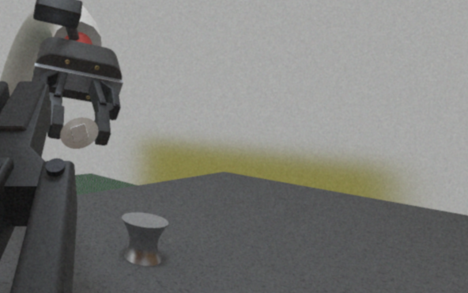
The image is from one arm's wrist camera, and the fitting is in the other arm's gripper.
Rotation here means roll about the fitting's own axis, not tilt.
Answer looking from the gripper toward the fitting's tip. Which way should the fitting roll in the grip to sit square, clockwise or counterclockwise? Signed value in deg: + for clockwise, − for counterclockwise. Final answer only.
-26
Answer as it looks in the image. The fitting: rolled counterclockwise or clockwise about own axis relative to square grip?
counterclockwise
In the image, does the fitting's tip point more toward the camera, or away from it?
toward
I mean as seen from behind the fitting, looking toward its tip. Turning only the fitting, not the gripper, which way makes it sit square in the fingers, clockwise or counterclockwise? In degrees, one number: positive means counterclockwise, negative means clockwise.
26
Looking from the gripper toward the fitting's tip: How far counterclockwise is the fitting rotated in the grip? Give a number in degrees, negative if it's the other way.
-26
